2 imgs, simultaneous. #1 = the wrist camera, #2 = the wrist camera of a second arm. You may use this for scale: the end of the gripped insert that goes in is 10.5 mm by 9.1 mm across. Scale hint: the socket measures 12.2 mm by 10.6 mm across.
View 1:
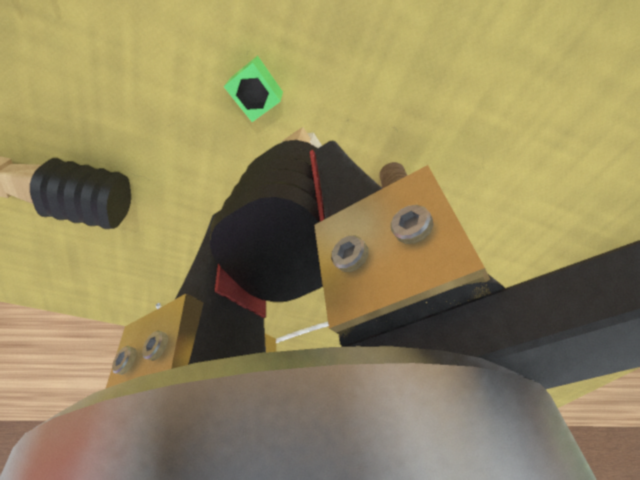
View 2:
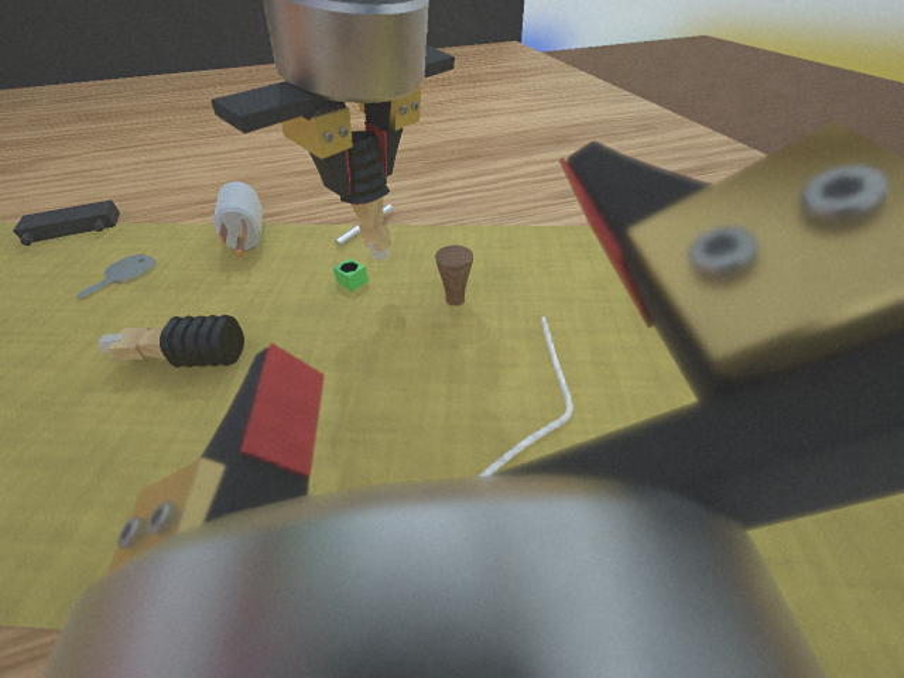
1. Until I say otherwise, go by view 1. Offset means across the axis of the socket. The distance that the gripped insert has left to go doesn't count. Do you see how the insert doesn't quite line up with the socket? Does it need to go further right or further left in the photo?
It needs to go further left.
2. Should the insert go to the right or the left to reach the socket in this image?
The left
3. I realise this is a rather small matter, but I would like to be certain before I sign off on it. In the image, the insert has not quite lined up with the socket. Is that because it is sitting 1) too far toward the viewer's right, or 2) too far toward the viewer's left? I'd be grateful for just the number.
1
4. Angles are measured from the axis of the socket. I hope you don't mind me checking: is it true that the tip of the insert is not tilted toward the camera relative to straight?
Yes
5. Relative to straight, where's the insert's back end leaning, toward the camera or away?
It's leaning toward the camera.
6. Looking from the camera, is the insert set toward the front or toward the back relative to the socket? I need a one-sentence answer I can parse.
It is set toward the back.
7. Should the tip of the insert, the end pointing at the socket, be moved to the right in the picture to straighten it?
No
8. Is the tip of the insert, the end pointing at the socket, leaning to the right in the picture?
Yes
